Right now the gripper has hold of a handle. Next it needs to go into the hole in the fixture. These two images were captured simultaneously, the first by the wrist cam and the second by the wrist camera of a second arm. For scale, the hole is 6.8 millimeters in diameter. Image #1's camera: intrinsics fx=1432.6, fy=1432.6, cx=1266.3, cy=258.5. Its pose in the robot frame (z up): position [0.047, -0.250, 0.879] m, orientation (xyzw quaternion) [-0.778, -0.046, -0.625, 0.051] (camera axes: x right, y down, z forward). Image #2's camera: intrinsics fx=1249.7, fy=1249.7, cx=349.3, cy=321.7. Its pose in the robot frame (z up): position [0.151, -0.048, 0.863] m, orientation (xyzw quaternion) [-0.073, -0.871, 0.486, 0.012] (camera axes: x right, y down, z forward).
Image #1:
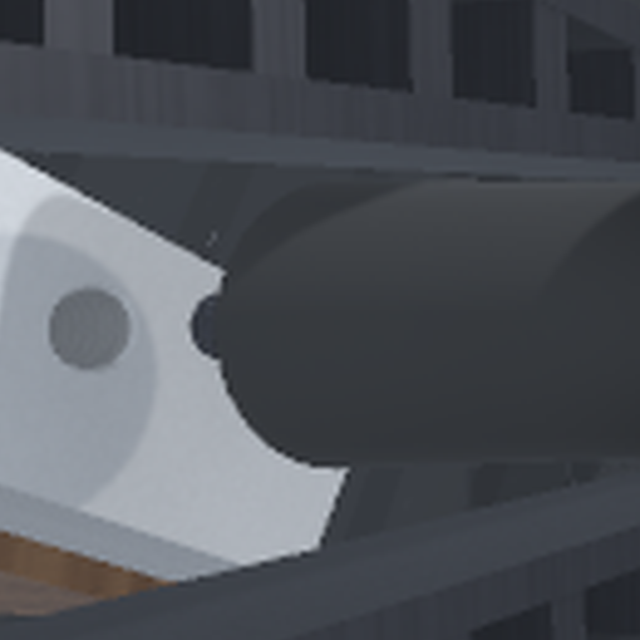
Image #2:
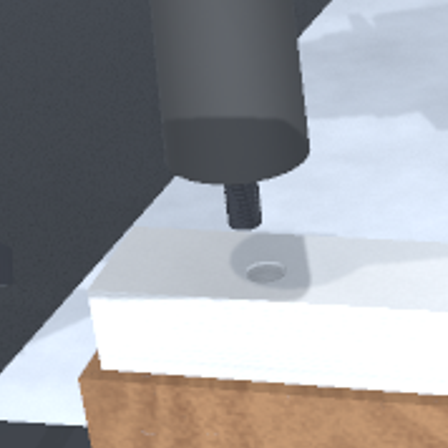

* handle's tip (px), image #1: (220, 325)
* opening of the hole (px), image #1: (94, 328)
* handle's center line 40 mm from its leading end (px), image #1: (634, 319)
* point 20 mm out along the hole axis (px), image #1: (290, 325)
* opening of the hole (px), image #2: (265, 271)
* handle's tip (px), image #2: (245, 223)
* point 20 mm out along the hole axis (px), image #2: (255, 167)
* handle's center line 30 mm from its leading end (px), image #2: (227, 54)
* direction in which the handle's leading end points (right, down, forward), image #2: [0.05, 0.85, 0.53]
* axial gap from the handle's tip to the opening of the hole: 10.1 mm
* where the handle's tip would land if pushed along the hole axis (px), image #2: (250, 274)
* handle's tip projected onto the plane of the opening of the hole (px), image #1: (125, 327)

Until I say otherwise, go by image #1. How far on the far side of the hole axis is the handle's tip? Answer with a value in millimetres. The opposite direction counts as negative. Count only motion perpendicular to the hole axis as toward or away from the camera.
2.6

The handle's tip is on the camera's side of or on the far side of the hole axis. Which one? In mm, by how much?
far side, 2.6 mm

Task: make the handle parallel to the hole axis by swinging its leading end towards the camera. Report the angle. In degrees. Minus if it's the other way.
0
